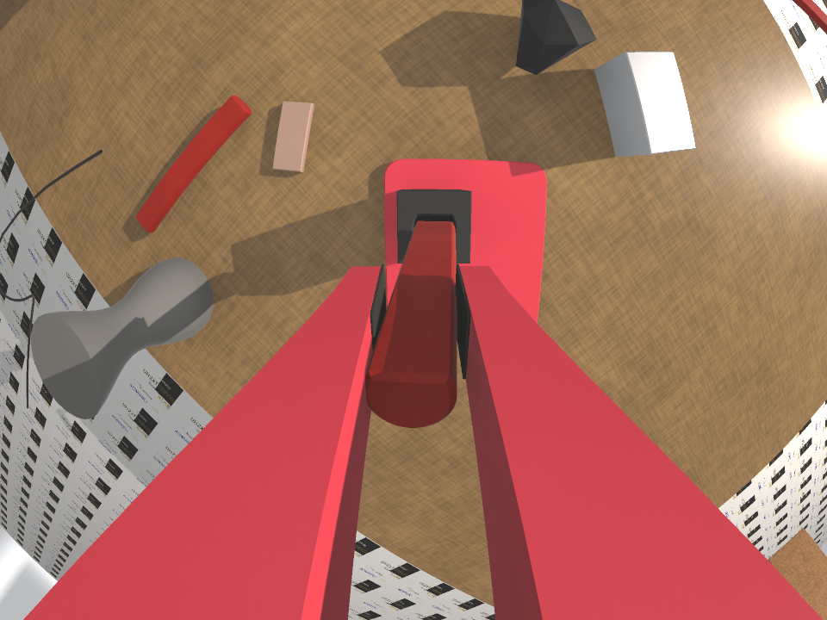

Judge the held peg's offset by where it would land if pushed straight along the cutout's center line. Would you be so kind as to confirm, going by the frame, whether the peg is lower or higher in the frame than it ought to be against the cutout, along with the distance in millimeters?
Lower, 0.9 mm

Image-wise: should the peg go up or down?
Up

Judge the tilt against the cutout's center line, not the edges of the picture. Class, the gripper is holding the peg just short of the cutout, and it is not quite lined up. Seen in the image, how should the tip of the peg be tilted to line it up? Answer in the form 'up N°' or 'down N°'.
down 9°

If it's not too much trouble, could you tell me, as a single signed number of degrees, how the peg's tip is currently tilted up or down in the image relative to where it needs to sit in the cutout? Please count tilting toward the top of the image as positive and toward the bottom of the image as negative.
+9°

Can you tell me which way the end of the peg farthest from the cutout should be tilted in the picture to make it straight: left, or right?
Right

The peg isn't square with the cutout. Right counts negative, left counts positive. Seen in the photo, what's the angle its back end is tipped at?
5°
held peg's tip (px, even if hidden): [434, 231]
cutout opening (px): [434, 227]
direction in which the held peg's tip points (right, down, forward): [0.08, -0.47, 0.88]
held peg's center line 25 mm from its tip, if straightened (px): [437, 241]
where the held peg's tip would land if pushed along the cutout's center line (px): [434, 229]
